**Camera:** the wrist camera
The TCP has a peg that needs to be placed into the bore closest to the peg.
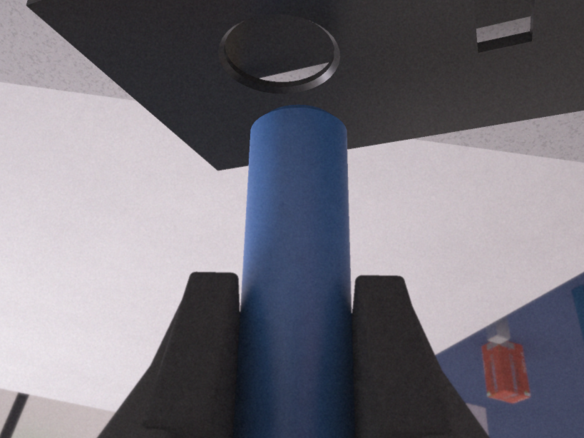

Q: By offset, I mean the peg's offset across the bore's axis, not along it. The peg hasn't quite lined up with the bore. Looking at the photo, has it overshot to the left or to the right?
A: It has overshot to the right.
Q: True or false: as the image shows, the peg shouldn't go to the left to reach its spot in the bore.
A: False
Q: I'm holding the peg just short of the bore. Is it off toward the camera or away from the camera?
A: It's off away from the camera.
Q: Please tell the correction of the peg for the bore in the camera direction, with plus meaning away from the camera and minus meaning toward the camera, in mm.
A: -7 mm
